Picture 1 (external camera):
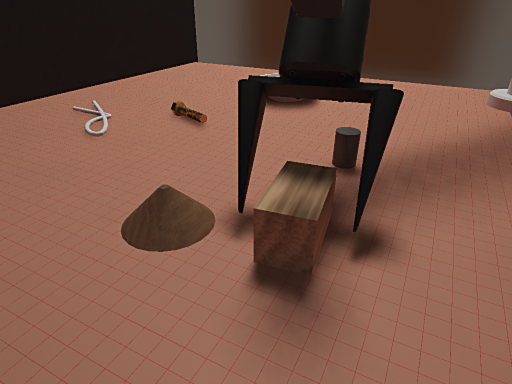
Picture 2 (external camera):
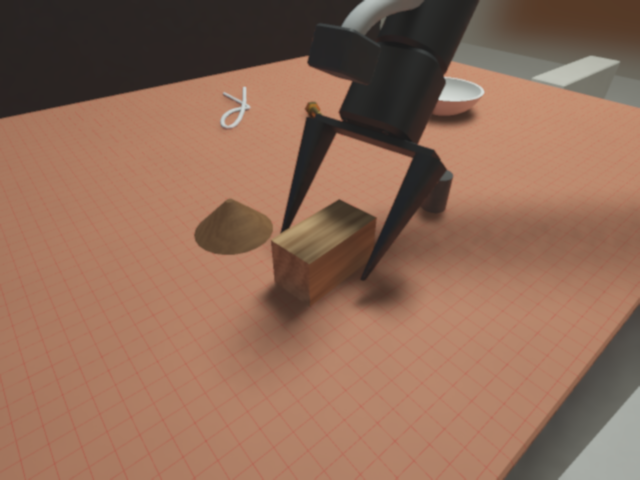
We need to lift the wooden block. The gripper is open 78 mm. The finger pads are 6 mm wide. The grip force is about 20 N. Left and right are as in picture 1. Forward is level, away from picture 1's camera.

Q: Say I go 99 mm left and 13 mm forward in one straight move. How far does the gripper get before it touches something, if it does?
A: About 19 mm
